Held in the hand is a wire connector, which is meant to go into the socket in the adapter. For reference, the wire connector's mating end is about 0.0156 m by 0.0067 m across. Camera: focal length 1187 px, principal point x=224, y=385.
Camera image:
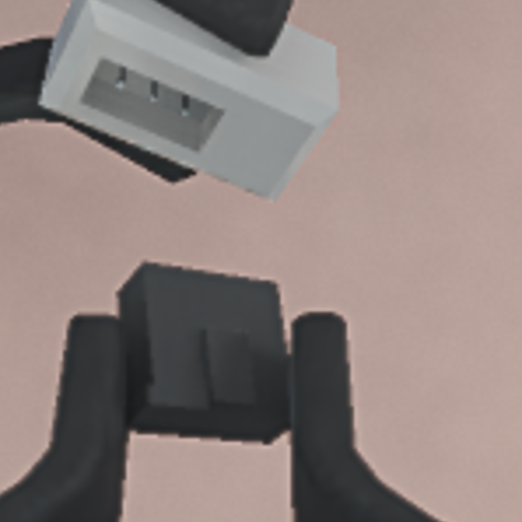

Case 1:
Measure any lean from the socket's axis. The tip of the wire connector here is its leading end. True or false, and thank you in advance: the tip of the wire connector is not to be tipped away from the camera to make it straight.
False

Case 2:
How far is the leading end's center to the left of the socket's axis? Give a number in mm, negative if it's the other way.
-6.8

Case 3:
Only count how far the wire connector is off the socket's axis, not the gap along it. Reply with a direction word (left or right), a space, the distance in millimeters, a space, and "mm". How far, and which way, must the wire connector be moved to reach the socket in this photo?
left 6.8 mm

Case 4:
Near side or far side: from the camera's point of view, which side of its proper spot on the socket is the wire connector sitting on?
Far side

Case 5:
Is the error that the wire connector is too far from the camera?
Yes

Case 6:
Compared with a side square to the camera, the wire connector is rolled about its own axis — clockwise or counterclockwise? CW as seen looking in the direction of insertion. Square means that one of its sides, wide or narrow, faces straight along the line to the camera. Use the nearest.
clockwise

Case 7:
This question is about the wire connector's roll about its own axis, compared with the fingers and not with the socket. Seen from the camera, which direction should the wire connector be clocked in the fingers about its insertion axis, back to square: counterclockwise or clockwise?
counterclockwise

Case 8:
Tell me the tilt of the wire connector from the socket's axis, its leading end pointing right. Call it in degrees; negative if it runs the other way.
-10
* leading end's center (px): x=197, y=285
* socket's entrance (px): x=152, y=106
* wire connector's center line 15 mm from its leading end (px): x=212, y=418
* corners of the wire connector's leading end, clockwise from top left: x=142, y=259, x=277, y=280, x=247, y=309, x=116, y=290
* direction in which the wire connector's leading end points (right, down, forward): [-0.11, -0.91, 0.39]
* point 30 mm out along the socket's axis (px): x=131, y=280
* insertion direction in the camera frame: [0.03, -0.74, 0.67]
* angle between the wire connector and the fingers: 21 deg
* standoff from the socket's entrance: 27.8 mm
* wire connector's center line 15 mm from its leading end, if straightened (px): x=190, y=393
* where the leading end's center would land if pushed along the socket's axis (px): x=208, y=125
